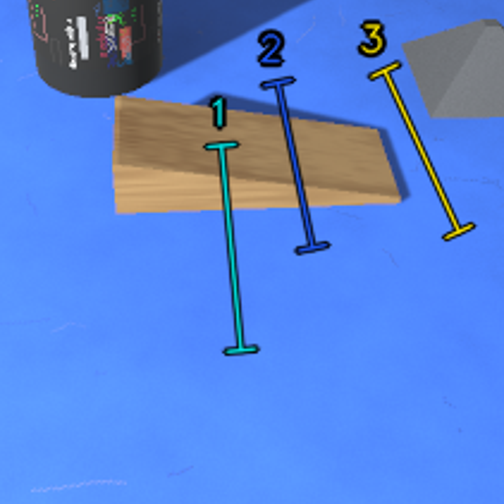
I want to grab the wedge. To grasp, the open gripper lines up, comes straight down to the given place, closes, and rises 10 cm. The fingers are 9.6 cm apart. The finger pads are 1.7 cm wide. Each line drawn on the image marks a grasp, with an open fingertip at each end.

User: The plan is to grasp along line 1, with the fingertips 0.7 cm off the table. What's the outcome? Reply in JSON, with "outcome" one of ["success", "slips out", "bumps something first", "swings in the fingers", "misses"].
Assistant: {"outcome": "bumps something first"}
